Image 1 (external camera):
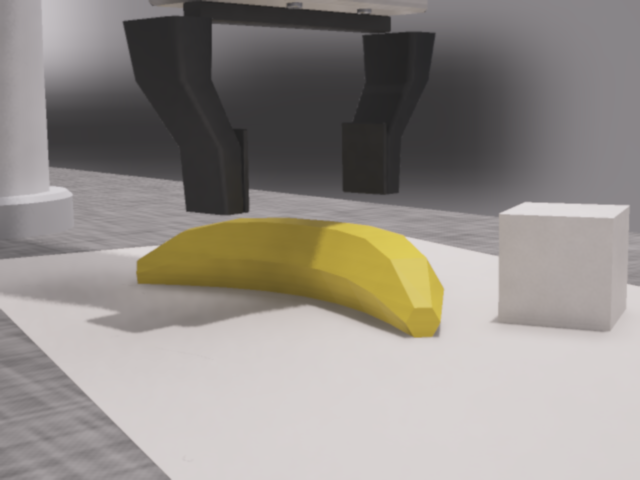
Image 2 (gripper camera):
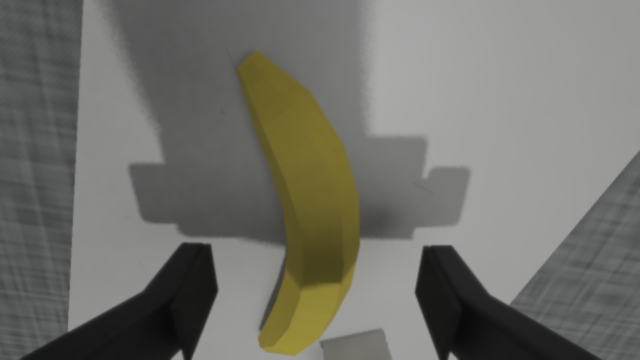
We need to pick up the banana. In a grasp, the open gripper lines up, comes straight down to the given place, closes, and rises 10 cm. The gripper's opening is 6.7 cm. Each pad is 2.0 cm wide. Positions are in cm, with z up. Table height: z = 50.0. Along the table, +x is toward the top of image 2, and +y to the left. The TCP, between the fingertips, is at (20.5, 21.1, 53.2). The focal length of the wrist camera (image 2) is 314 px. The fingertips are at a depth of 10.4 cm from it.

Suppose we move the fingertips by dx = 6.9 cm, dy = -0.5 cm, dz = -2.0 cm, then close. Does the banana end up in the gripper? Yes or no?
No
